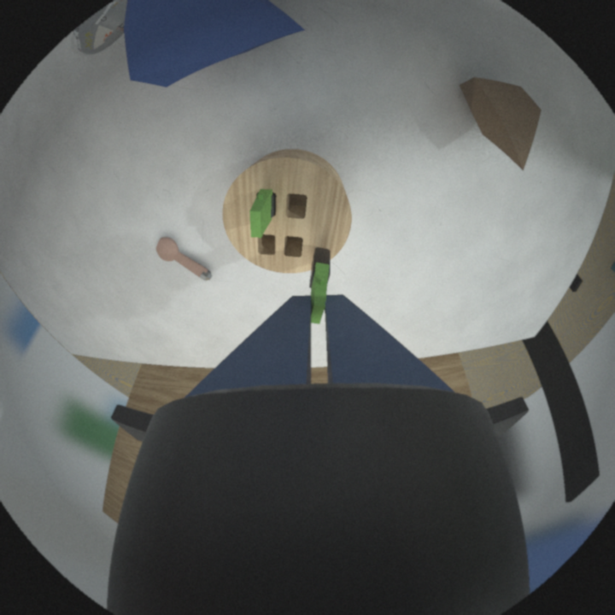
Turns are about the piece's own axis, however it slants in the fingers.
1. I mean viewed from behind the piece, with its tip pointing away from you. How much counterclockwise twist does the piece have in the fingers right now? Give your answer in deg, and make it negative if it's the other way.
-11.1
